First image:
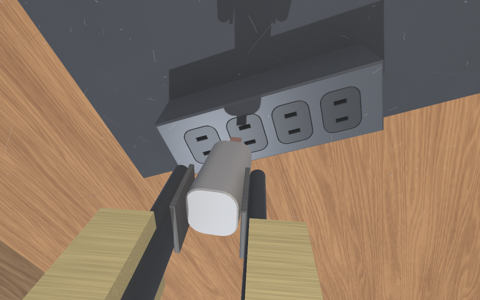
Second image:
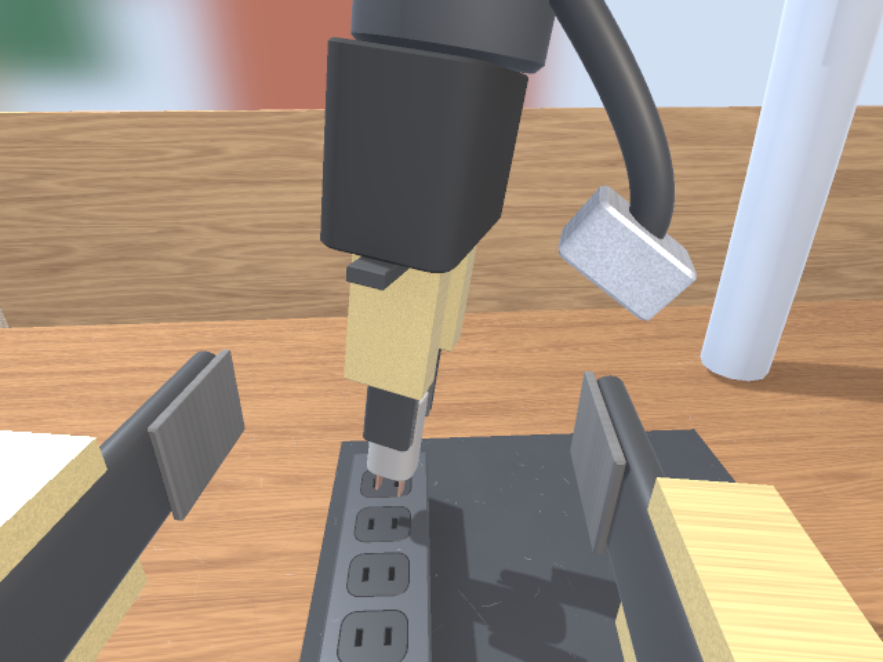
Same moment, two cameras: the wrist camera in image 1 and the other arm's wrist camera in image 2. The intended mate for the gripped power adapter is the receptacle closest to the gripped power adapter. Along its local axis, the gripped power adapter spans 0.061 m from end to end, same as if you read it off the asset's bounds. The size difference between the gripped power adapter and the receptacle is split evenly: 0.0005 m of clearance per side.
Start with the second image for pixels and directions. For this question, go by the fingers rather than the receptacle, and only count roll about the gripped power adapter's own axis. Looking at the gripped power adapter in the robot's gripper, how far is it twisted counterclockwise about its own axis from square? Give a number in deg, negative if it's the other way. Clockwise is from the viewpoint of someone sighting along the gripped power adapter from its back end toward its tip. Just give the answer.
0

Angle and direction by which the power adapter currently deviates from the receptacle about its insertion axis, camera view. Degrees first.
19° clockwise

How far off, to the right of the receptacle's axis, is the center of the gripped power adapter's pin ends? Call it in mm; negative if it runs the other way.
4.7

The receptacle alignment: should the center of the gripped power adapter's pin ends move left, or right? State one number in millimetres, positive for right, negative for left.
-4.7

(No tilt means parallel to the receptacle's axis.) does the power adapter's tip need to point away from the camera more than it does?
yes

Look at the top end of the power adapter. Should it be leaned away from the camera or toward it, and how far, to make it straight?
Toward the camera, 4 degrees

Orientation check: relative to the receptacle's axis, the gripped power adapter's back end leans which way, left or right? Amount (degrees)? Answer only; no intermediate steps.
9° right

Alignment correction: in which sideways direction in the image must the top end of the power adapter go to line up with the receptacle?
Left

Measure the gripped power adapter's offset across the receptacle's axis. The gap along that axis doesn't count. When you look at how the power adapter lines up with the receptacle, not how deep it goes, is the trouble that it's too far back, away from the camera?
Yes

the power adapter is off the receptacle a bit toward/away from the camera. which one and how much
away, 5.4 mm
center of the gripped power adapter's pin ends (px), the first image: [236, 147]
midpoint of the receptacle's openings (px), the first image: [247, 134]
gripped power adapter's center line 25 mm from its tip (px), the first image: [228, 168]
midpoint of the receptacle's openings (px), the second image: [383, 523]
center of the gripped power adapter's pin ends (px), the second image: [389, 490]
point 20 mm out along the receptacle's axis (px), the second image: [380, 496]
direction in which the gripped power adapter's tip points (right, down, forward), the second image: [-0.14, 0.92, 0.36]
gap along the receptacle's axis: 18.3 mm
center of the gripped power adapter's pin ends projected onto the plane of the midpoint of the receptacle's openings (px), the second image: [390, 514]
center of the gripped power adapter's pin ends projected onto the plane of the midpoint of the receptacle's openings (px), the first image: [237, 132]
